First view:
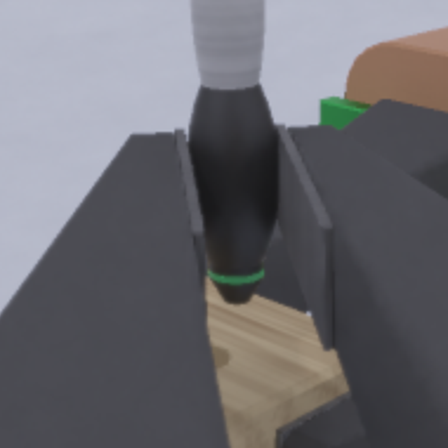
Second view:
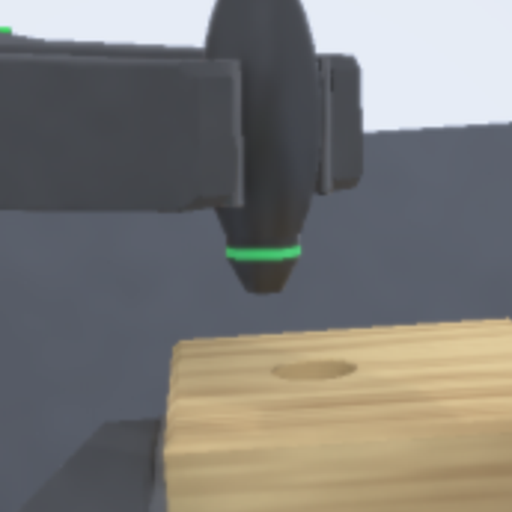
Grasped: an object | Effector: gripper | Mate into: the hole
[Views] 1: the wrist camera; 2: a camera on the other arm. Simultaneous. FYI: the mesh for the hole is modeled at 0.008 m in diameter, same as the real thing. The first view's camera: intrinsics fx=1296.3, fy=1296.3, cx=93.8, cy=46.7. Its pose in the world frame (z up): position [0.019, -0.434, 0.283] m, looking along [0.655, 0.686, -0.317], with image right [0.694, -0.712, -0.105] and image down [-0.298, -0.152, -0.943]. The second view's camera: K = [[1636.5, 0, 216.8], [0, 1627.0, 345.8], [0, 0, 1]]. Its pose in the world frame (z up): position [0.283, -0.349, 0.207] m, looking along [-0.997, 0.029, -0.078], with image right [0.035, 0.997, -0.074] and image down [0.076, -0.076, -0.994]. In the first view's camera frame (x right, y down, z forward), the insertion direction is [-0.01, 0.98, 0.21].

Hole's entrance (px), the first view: [199, 355]
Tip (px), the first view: [237, 299]
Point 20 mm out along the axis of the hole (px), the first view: [203, 206]
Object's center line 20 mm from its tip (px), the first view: [232, 145]
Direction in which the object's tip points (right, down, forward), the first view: [0.05, 0.98, 0.21]
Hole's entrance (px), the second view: [313, 369]
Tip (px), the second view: [263, 291]
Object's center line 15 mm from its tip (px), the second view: [260, 132]
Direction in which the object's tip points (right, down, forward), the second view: [0.03, 0.98, 0.19]
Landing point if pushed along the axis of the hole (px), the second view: [269, 377]
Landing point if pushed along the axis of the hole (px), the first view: [234, 362]
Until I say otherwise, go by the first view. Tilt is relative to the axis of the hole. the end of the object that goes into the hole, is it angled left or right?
right
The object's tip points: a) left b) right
b
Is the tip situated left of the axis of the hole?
No
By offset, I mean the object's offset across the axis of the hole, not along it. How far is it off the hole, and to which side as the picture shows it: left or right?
5 mm to the right
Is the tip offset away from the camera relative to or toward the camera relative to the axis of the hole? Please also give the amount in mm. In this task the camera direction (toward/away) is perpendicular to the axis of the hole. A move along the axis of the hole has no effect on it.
1 mm toward
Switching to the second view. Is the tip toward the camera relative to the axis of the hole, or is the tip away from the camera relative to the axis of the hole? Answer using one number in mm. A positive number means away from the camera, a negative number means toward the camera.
-2
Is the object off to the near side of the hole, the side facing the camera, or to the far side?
near
